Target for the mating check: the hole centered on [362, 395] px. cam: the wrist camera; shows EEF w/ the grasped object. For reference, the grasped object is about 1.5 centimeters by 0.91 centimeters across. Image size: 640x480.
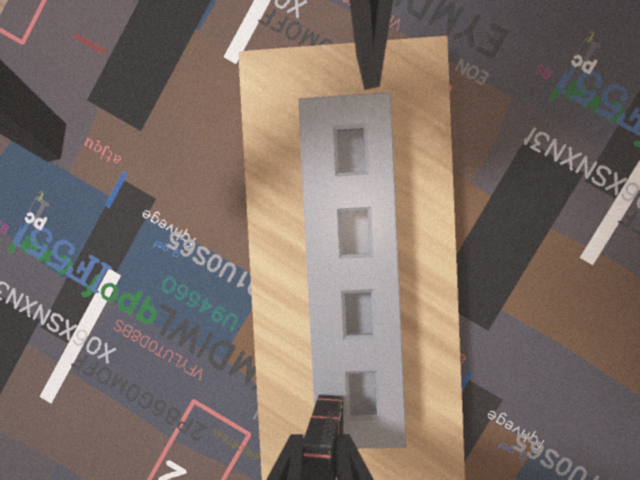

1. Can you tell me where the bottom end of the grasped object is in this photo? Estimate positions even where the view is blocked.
(331, 413)
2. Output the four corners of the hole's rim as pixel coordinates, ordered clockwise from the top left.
(348, 374), (375, 374), (377, 416), (350, 417)
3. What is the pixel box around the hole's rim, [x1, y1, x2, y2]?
[348, 374, 377, 417]
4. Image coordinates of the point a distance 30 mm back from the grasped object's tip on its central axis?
(319, 463)
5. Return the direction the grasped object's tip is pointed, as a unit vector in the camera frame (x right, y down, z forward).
[0.15, -0.09, 0.99]
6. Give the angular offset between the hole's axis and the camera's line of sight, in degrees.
22 degrees
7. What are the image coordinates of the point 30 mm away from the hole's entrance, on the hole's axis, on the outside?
(367, 435)
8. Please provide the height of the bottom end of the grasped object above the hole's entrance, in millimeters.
1 mm
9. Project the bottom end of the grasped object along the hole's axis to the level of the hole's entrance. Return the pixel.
(331, 412)
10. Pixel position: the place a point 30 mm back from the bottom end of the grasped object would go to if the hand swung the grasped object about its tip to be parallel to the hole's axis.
(328, 458)
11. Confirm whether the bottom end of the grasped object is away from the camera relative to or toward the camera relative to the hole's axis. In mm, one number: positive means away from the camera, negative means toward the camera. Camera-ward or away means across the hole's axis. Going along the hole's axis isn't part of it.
7
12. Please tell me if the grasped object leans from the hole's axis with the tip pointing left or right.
Right
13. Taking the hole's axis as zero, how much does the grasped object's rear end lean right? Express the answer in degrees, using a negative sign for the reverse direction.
-5
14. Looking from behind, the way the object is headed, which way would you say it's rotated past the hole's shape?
Clockwise.
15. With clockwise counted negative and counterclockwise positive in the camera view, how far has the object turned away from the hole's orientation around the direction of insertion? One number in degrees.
-3°
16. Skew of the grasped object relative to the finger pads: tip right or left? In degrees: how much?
Right, 9 degrees
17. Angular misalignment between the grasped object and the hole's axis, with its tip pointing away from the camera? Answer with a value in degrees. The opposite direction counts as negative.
-3
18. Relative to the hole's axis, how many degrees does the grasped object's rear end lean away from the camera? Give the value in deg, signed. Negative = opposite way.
3
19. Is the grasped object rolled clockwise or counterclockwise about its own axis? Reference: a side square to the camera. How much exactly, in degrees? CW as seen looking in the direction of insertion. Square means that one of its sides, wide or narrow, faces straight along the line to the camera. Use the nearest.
Counterclockwise, 14 degrees
